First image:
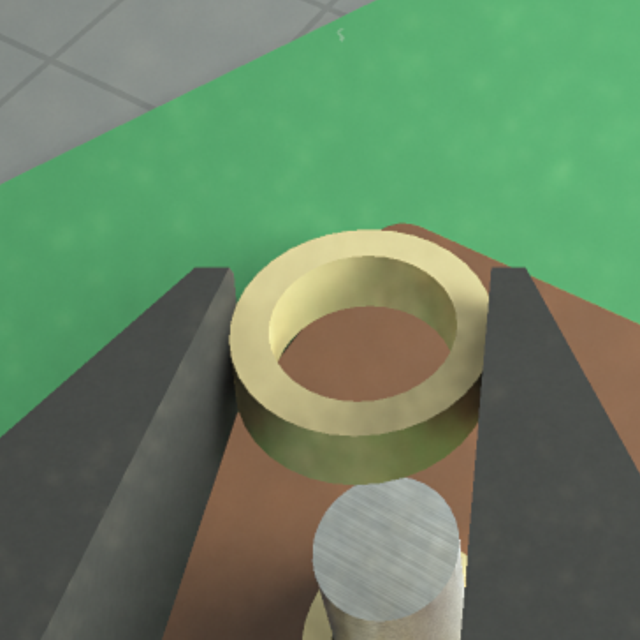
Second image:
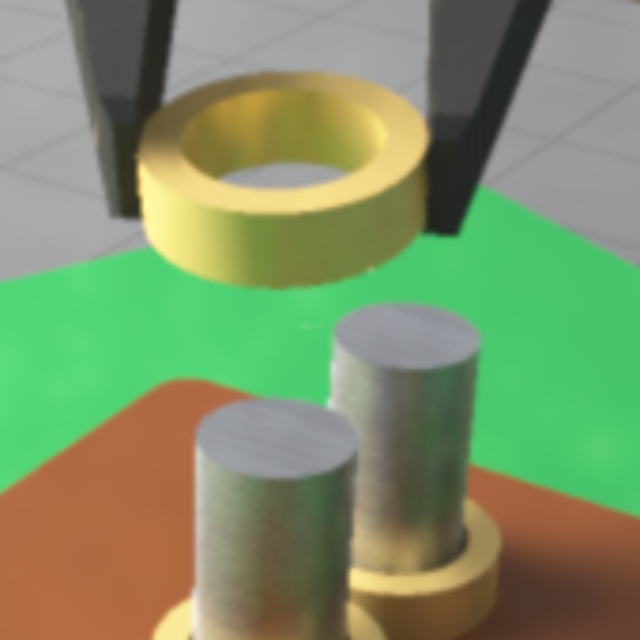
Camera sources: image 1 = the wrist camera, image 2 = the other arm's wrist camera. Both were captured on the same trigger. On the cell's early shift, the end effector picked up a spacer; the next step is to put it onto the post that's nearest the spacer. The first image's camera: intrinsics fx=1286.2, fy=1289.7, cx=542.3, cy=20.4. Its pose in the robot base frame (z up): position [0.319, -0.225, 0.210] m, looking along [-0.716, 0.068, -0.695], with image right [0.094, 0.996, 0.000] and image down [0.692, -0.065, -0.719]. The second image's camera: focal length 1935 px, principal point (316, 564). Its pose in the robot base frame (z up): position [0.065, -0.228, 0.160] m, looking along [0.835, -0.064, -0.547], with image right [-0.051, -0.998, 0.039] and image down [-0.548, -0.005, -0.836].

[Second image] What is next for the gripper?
Tilt the spacer's top 4 deg right and 8 deg farther from the camera, pivoting on its leading end. Move the spacer 6.2 mm farther from the camera. Then guide it straight on.
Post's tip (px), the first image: (386, 545)
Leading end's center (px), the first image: (365, 375)
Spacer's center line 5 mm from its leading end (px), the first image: (364, 345)
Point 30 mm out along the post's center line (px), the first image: (361, 420)
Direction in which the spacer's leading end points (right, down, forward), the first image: [-0.07, 0.81, 0.59]
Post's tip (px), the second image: (277, 436)
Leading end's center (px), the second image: (285, 213)
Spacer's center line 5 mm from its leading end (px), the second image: (283, 168)
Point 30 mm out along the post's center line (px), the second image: (285, 176)
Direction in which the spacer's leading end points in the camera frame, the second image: [0.03, 0.75, 0.66]
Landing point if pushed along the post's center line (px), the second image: (277, 465)
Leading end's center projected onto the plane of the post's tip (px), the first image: (387, 496)
